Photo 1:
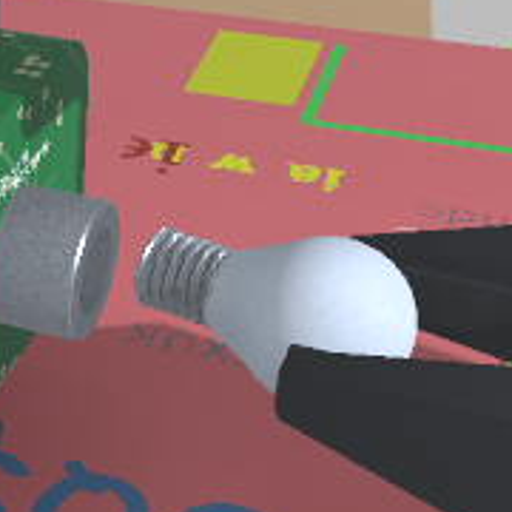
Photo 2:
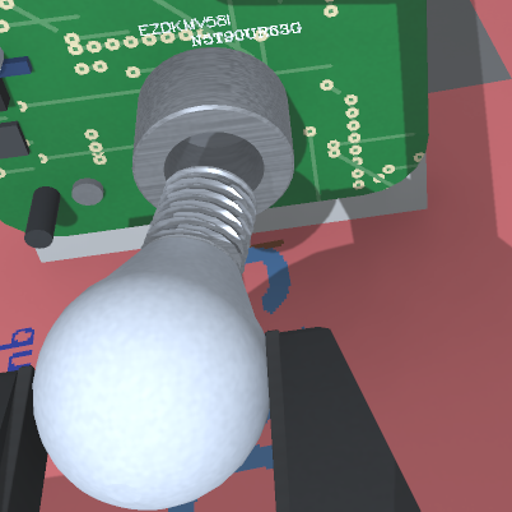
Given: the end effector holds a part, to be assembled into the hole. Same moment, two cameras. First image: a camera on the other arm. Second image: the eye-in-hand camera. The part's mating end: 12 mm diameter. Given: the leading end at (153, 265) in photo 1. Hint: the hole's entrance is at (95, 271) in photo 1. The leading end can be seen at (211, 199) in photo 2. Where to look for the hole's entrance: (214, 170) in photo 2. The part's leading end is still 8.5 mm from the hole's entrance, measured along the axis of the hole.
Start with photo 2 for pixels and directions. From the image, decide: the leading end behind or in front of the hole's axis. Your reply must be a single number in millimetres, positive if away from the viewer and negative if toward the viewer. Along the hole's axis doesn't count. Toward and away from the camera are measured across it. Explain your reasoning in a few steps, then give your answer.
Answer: Photo 2: leading end at (211, 199), hole at (214, 170)
Photo 1: leading end at (153, 265), hole at (95, 271)
Let g be the gap along the axis, d the offset away from photo 2's camera, and s the offset to the right in photo 2
s ≈ -0.4 mm
In photo 2 it looks 3.5 mm out along the axis: 0.67 g + 0.74 d = 3.5
In photo 1 it looks 7.8 mm out along the axis: 0.96 g + 0.11 d + 0.24 s = 7.8
Solving: g = 8.6 mm, d = -3.0 mm
=> -3.0

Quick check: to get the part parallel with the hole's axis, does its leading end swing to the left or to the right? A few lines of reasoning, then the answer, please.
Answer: Leading end at (211, 199)
30 mm back along its center line: (146, 416)
If it were straight, that would be at (212, 416)
The difference has a component of 67.1 px to the left
At about 10.52 px/mm, that's 67.1 / 10.52 = 6.4 mm
Its tail end leans asin(6.4 / 30) = 12° that way, so its leading end points to the right
=> left

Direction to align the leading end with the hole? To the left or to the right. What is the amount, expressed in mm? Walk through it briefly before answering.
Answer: Leading end at (211, 199), hole at (214, 170)
Gap along the axis ≈ 8.5 mm
Pushed straight in, it lands at (210, 153)
Its miss has a component of 3.3 px to the left
Scale that way ≈ 7.74 px/mm
Offset = 3.3 / 7.74 = 0.4 mm
=> 0.4 mm right

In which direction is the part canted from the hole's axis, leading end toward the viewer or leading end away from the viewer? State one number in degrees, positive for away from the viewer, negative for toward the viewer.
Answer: -1

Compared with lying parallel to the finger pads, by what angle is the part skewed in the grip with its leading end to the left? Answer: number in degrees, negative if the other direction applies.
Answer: -12
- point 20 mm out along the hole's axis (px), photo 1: (230, 300)
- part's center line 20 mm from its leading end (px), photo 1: (282, 308)
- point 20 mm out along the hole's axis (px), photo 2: (215, 287)
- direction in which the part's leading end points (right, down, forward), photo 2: [0.09, -0.64, 0.77]
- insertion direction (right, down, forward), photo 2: [-0.12, -0.63, 0.76]
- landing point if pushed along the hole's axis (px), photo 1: (97, 254)
